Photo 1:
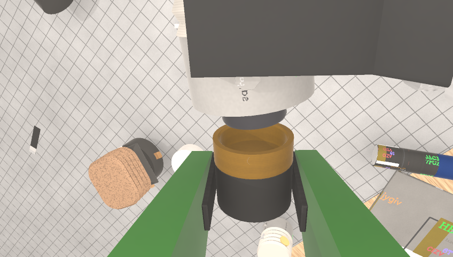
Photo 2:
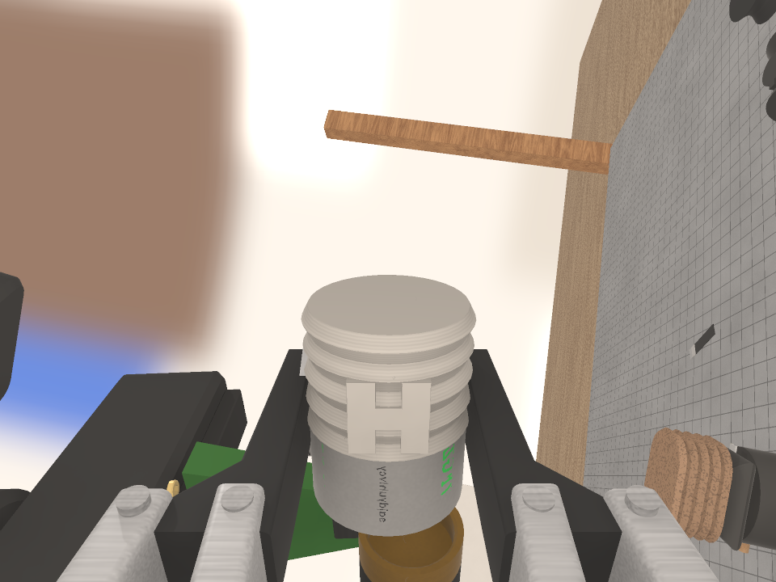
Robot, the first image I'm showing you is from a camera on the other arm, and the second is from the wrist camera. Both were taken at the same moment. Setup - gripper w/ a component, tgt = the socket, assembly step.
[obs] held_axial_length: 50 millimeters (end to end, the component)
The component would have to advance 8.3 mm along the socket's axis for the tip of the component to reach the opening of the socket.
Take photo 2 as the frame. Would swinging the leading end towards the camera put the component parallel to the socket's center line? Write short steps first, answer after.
Leading end at x=387, y=502
50 mm back along its center line: x=388, y=301
If it were straight, that would be at x=387, y=311
The difference has a component of 11.1 px away from the camera
At about 2.4 px/mm, that's 11.1 / 2.4 = 4.6 mm
Its rear end leans asin(4.6 / 50) = 5° that way, so its leading end points towards the camera
Answer: no
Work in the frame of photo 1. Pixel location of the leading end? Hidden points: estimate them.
x=254, y=116
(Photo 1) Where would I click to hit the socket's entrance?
x=252, y=134
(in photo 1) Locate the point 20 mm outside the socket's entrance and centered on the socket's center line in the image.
x=251, y=71
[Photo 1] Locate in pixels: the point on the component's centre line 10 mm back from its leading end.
x=250, y=82
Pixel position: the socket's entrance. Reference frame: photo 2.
x=410, y=525
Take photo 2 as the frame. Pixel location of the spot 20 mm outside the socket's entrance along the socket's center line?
x=412, y=462
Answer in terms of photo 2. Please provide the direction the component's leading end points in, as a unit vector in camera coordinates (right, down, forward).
[-0.01, 0.94, 0.35]
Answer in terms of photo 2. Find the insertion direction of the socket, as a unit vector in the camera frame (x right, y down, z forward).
[0.00, 0.90, 0.44]
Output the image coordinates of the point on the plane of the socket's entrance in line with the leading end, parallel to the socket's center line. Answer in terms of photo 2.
x=387, y=527
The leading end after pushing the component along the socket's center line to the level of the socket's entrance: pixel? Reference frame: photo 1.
x=254, y=143
